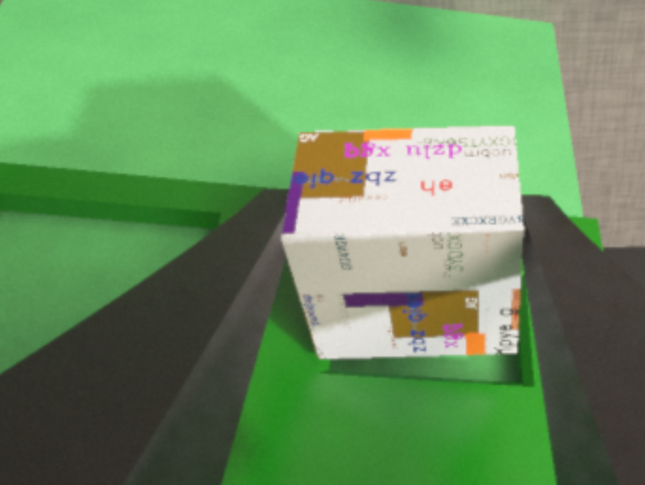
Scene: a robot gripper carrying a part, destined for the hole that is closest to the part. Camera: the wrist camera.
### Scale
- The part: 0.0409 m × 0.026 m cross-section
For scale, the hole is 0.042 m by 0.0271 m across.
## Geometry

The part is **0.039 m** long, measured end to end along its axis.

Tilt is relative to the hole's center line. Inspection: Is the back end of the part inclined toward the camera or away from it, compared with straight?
The back end is inclined 2° toward the camera.
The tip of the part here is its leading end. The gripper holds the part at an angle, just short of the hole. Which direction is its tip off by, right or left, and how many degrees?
Right, 10 degrees
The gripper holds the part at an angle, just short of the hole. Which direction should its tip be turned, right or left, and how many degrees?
Left, 10 degrees
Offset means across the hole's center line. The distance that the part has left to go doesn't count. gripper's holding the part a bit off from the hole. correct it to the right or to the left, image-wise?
to the right
